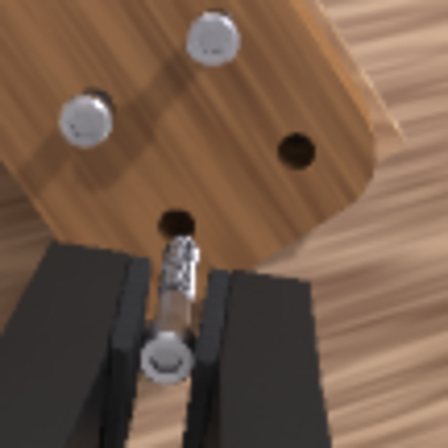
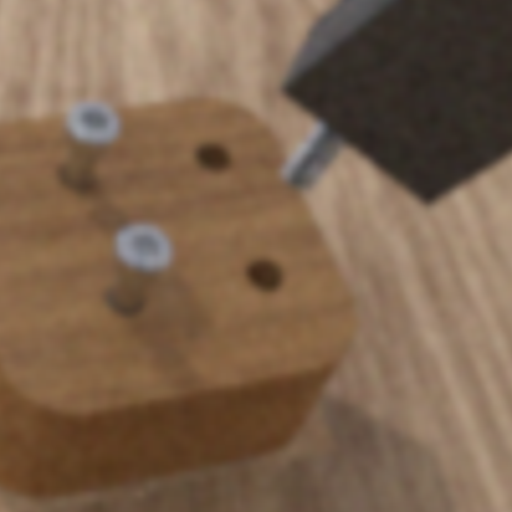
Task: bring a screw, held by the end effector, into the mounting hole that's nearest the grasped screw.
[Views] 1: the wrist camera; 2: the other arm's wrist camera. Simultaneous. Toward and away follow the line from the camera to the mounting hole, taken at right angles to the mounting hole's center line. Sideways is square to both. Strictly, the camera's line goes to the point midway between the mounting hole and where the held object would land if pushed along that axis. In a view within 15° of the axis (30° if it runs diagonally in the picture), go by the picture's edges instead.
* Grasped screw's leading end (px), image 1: (181, 251)
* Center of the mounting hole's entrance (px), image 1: (176, 227)
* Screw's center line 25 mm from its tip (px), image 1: (168, 345)
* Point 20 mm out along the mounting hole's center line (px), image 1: (164, 268)
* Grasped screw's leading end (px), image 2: (298, 178)
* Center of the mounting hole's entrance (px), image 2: (265, 275)
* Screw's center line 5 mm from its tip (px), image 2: (317, 152)
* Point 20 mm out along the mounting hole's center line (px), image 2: (314, 173)
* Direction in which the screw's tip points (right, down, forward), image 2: [-0.37, 0.64, 0.68]
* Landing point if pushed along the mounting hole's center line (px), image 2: (259, 261)
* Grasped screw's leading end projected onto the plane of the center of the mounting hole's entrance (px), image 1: (190, 218)
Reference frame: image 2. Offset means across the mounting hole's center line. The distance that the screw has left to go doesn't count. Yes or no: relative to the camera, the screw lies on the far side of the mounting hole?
Yes
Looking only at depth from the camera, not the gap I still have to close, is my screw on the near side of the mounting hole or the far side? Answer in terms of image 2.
It's on the far side.
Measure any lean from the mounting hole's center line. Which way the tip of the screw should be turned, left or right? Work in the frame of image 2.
It should be turned to the right.
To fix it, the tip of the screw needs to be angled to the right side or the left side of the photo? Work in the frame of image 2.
It needs to be angled to the right side.
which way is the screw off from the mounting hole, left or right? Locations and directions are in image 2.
left
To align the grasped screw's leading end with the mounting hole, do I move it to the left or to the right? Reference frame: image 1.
Left
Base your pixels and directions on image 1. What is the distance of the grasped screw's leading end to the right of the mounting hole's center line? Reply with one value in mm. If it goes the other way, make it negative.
1.8
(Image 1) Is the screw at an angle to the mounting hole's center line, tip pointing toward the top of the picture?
Yes
